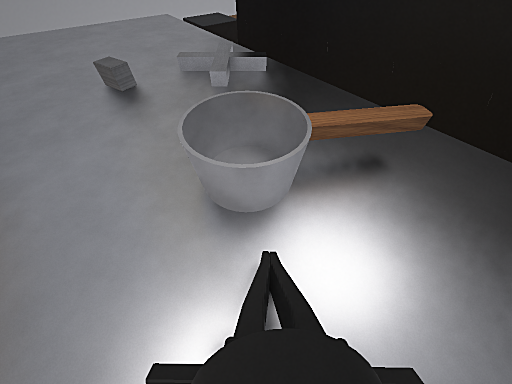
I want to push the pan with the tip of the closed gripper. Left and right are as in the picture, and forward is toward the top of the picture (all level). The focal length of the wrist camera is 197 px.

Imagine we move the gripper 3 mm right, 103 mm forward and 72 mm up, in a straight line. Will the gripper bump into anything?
Yes

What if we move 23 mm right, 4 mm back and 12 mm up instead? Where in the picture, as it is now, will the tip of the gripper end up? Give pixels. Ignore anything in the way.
(303, 264)
